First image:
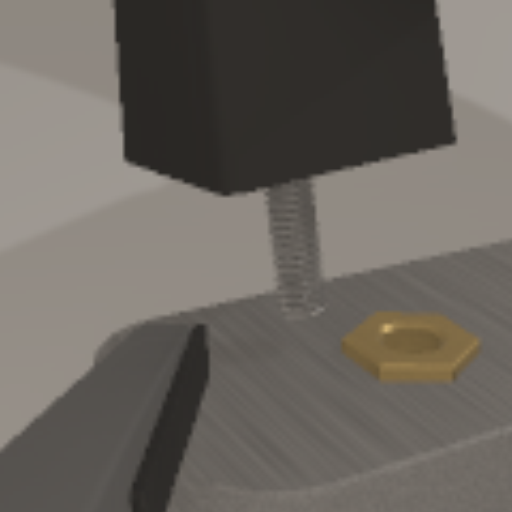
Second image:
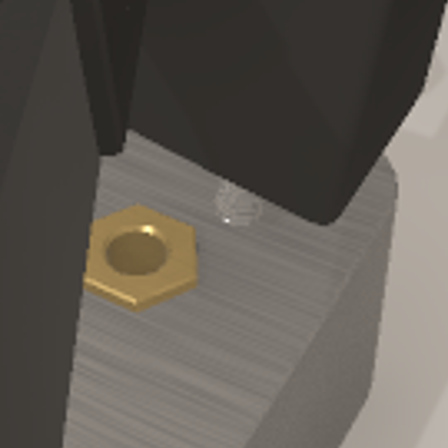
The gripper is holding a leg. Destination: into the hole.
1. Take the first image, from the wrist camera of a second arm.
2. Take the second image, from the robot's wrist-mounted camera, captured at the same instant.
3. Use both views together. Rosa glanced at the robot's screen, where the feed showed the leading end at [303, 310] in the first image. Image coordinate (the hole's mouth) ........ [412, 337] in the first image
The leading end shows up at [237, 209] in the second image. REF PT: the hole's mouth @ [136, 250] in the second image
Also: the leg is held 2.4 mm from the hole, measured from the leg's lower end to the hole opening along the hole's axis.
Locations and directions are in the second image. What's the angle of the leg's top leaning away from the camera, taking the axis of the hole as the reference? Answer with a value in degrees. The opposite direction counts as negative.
-1
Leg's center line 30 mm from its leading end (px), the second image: [284, 31]
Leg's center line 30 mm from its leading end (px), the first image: [275, 65]
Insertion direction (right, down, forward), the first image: [-0.06, 0.89, 0.44]
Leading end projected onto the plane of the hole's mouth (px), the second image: [236, 222]
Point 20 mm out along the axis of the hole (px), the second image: [130, 134]
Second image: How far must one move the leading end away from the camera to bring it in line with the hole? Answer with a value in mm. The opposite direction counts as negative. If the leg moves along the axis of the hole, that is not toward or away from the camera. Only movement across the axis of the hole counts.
-4.7
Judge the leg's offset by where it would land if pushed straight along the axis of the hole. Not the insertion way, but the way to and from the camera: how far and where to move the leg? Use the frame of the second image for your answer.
4.7 mm closer to the camera
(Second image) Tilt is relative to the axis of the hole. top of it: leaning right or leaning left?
right
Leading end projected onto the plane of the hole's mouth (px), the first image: [302, 328]
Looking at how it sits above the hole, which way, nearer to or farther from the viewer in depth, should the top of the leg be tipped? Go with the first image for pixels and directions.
Toward the viewer
